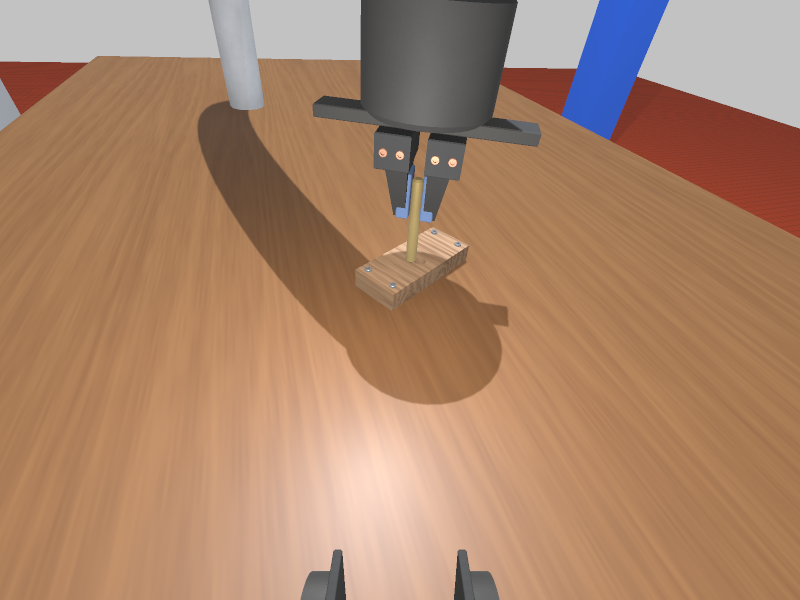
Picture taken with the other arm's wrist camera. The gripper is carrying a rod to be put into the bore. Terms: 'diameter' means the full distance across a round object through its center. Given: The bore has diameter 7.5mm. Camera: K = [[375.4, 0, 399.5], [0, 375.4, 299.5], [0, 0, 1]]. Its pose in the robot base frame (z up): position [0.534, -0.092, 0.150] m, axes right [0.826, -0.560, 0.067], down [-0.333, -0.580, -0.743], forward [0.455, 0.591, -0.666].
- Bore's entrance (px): (419, 261)
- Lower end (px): (410, 260)
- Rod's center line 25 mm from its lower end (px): (414, 224)
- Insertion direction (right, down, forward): [-0.07, 0.74, 0.67]
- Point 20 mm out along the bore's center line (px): (423, 233)
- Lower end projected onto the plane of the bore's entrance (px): (410, 263)
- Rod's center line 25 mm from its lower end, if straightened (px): (414, 224)
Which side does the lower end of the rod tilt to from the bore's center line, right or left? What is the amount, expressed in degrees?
0°
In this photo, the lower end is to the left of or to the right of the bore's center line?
Left
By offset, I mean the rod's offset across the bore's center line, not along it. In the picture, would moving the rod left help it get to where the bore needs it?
No
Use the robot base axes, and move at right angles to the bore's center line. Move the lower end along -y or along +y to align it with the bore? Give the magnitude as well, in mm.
0.6 mm -y
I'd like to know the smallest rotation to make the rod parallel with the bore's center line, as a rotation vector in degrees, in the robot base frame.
[0, 0, 0]
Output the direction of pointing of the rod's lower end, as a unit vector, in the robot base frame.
[0.00, 0.00, -1.00]
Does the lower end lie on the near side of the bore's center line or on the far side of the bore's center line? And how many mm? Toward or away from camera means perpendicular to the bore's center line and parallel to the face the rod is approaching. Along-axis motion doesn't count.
4.0 mm to the near side
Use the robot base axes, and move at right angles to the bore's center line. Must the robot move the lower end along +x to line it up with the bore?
Yes
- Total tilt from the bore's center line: 0°
